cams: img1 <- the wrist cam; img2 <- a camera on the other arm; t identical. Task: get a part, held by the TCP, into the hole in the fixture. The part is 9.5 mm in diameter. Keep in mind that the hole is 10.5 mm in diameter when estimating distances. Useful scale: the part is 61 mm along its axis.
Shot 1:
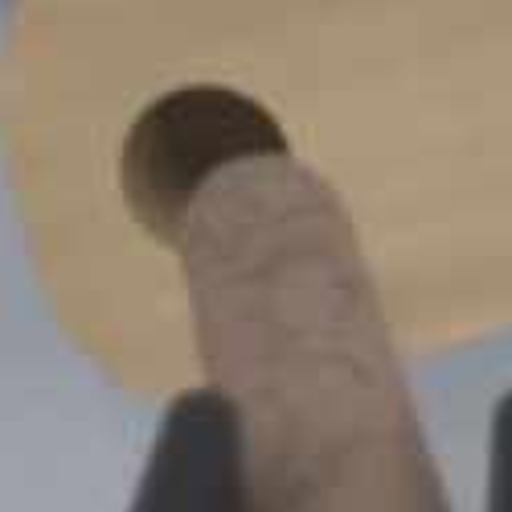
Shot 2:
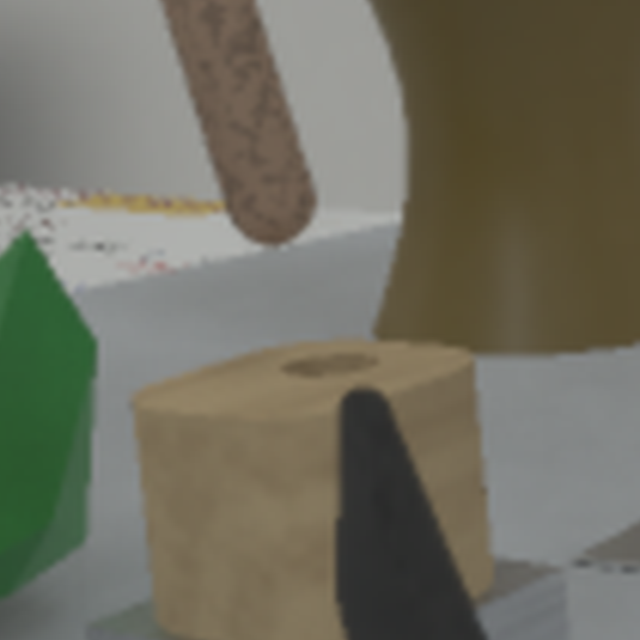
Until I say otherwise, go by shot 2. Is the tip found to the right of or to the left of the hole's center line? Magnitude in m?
left, 0.0036 m
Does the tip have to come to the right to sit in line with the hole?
yes
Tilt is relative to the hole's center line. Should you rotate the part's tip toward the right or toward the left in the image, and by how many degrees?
Toward the left, 11°
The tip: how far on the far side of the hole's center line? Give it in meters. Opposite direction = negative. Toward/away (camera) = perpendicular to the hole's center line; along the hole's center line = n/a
-0.0025
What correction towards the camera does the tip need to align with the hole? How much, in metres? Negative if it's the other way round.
-0.0025
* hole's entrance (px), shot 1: (206, 171)
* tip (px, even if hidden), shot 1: (259, 215)
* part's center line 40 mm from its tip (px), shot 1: (330, 484)
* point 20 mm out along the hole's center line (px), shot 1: (170, 238)
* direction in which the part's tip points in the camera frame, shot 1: [-0.11, -0.27, 0.96]
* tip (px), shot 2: (284, 242)
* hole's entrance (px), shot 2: (330, 365)
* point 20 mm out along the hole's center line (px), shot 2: (311, 180)
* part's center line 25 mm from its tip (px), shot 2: (212, 15)
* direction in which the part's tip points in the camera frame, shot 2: [0.31, 0.95, 0.09]
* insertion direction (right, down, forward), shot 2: [0.12, 0.98, 0.13]
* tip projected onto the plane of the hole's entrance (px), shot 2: (297, 373)
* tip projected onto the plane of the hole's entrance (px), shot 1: (278, 170)
